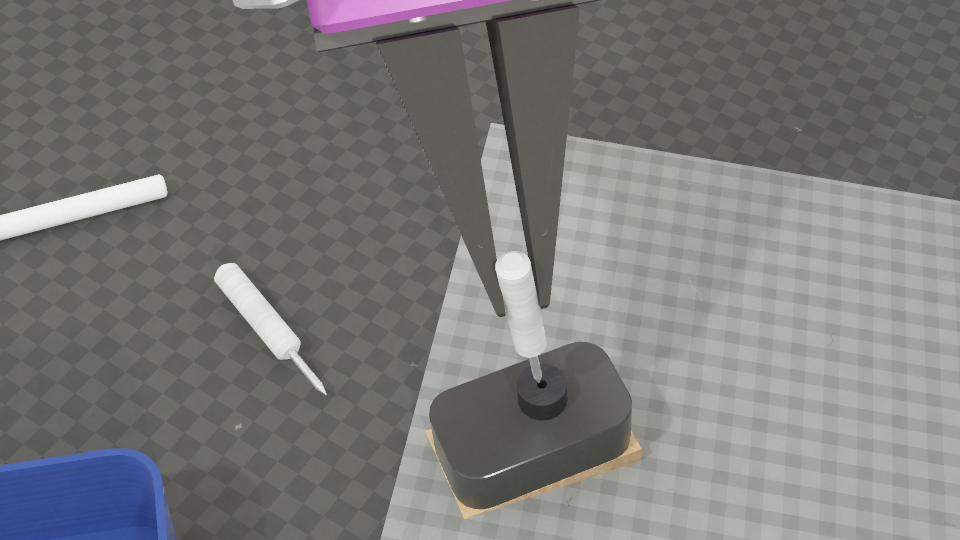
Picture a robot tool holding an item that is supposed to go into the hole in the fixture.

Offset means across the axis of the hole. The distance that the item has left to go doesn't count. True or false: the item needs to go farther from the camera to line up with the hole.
False
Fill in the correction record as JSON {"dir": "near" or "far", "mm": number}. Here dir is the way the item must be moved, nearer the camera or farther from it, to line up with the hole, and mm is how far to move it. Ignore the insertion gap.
{"dir": "near", "mm": 0.7}
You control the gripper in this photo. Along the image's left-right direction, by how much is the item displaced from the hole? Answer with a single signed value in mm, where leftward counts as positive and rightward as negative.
+0.9 mm
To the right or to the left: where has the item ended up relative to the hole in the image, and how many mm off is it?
To the left, 0.9 mm
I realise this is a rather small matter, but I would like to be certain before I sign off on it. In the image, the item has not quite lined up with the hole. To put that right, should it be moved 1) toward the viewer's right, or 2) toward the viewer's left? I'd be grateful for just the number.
1
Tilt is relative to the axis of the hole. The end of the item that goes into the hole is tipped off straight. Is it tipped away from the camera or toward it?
away
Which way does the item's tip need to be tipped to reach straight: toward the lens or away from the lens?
Toward the lens, by 2°.
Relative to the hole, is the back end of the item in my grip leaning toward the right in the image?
No
